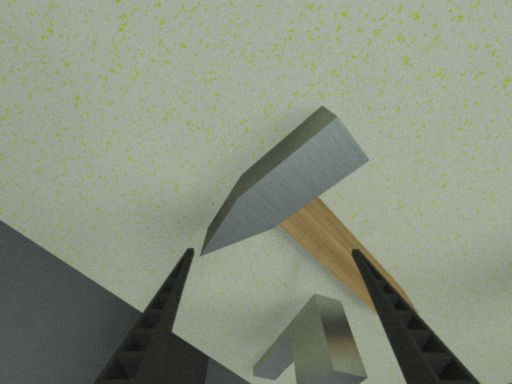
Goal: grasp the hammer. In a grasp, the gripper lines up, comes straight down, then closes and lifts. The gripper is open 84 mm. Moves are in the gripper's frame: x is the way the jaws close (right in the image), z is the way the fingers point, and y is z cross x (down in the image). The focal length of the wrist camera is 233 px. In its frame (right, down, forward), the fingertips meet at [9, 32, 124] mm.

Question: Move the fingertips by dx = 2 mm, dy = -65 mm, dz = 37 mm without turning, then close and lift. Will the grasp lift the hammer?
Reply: No

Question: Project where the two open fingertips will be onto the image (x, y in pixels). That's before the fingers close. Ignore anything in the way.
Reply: [198, 110] and [356, 112]

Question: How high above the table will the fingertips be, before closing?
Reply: 22 mm

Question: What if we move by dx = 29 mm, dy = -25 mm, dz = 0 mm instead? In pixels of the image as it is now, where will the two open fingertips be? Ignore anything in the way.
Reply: [247, 212] and [422, 213]

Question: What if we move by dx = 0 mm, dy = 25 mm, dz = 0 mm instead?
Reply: [199, 282] and [342, 282]
